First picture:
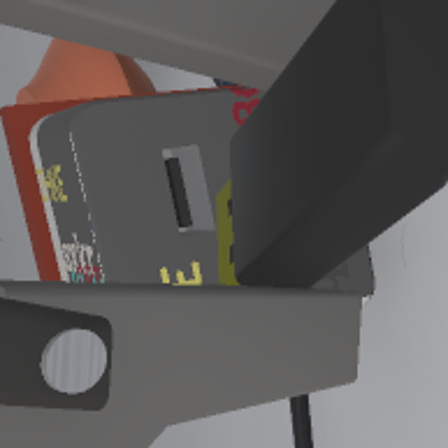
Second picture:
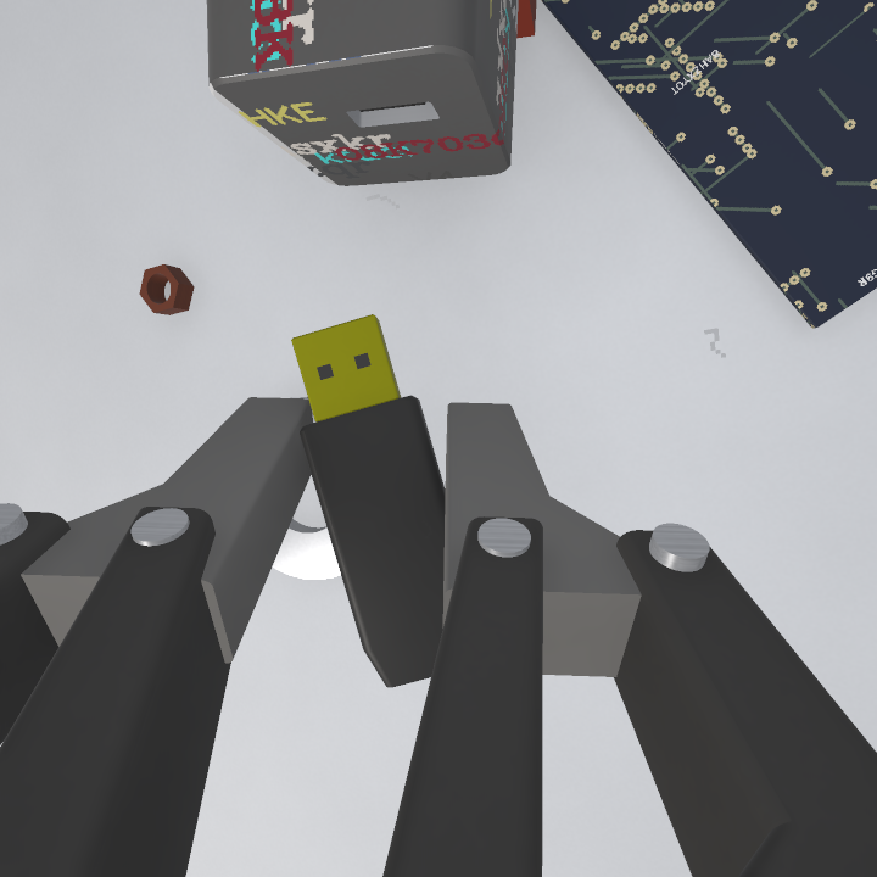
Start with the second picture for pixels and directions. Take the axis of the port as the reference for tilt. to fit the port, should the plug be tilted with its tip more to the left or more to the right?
right

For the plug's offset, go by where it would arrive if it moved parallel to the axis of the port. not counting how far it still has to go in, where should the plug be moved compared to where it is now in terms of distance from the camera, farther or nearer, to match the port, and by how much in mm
farther, 2 mm

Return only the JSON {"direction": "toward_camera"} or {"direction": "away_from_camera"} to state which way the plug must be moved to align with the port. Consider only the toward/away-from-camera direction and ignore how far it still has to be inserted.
{"direction": "away_from_camera"}

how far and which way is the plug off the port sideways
8 mm left

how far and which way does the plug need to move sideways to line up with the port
8 mm right

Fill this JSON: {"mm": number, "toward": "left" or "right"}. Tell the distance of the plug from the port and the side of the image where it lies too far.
{"mm": 8, "toward": "left"}

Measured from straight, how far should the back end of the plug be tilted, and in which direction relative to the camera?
8°, away from the camera
